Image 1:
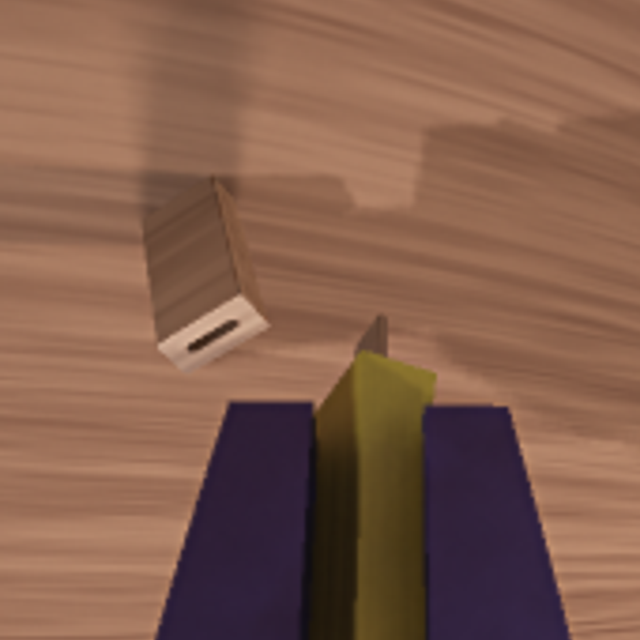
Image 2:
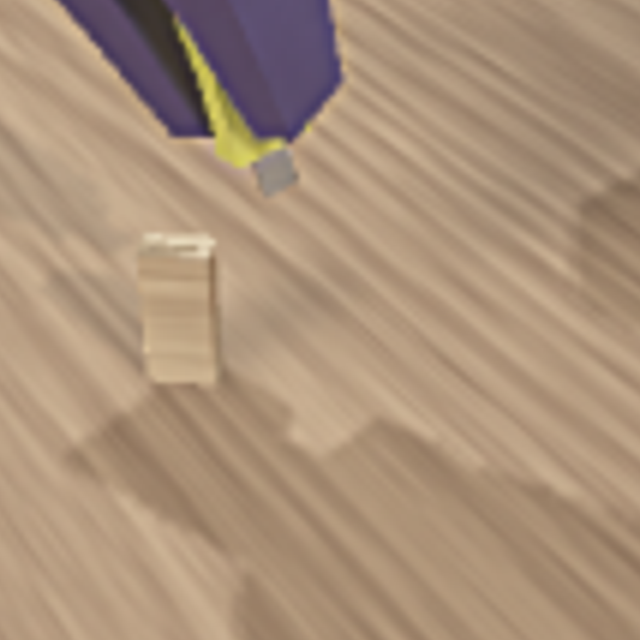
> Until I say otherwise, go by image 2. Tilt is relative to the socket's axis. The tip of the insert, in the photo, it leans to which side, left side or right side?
right
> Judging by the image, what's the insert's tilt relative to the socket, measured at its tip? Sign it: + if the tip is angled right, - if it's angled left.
15.9°
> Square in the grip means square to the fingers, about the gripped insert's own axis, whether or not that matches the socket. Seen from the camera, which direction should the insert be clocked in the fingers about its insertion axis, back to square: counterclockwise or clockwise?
counterclockwise
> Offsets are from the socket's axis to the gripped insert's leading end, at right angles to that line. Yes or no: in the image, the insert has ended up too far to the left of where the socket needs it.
No
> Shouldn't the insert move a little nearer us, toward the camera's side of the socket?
No
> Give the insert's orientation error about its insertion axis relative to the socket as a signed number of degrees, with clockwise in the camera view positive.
-39.4°
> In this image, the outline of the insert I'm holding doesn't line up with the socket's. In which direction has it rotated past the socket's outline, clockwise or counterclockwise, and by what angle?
Counterclockwise, 39.4°.
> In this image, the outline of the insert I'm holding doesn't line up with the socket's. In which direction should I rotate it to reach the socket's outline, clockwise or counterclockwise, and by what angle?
Clockwise, 39.4°.
